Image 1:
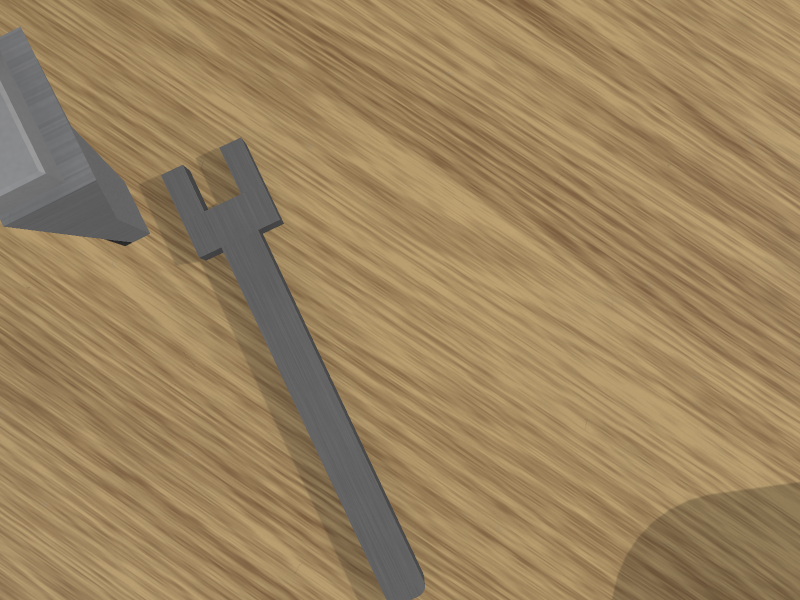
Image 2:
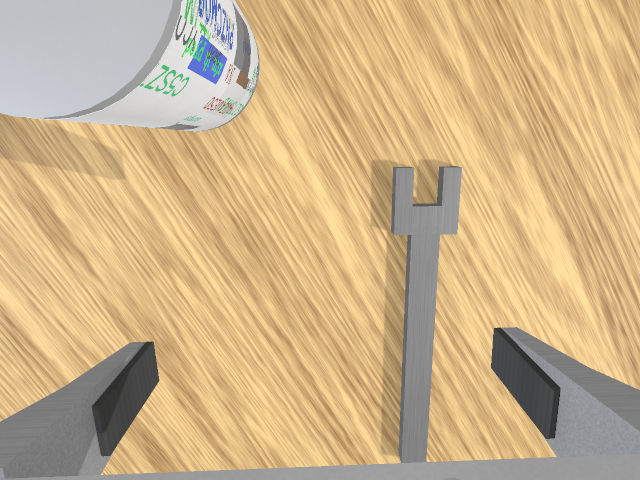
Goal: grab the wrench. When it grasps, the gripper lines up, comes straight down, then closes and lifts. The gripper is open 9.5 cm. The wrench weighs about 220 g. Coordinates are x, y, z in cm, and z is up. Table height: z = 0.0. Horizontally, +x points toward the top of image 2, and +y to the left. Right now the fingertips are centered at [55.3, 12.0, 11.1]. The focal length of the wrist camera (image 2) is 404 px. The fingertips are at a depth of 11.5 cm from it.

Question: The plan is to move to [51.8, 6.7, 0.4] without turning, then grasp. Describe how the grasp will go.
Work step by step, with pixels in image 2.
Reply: Open fingertips: [330, 315] and [499, 308]
Their height above the table: 0.4 cm
Way in: clear.
The fingers overlap it by 0.5 cm from their tips.
Width at the pads: 1.4 cm
Once gripped, the pads press on it head-on.
Weight: about 220 g
Center of mass: [419, 315], 0.2 cm horizontally from the middle of where it's gripped
The pads can hold that.
Answer: It's held firmly, and lifts cleanly.

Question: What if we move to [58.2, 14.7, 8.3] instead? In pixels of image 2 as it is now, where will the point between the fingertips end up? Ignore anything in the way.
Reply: [244, 233]

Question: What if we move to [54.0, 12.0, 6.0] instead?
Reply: [321, 318]

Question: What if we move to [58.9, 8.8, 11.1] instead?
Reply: [448, 226]
